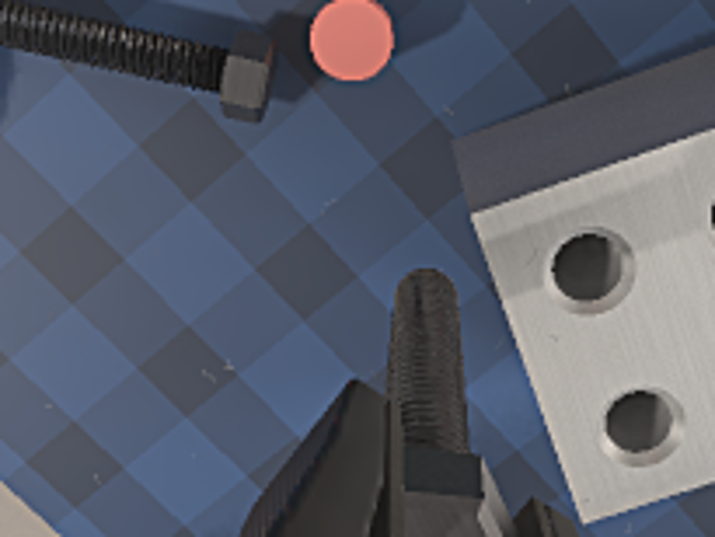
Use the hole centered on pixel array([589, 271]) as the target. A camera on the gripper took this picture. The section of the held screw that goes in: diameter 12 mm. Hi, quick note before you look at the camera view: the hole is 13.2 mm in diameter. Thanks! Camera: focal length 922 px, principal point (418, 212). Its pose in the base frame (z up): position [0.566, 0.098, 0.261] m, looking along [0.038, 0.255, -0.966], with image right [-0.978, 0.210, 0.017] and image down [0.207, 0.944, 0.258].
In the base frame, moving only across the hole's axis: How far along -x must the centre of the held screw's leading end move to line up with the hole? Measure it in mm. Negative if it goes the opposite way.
30
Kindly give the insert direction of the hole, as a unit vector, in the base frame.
[0.00, 0.00, -1.00]
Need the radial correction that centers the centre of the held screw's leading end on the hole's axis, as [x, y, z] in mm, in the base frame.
[-30.1, 1.8, 0.0]
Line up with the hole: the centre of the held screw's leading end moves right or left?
right
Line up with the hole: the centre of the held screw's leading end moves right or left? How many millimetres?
right, 30 mm
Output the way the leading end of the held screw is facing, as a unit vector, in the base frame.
[-0.04, -0.03, -1.00]
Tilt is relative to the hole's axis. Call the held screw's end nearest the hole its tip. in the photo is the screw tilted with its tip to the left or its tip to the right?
right
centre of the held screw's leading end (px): (426, 296)
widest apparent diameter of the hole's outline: 73 px
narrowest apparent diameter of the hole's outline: 67 px
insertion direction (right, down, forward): [-0.02, -0.26, 0.97]
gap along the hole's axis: 0 mm
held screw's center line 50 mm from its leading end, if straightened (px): (435, 429)
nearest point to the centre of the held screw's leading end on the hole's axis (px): (589, 272)
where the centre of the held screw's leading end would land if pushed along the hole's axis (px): (426, 295)
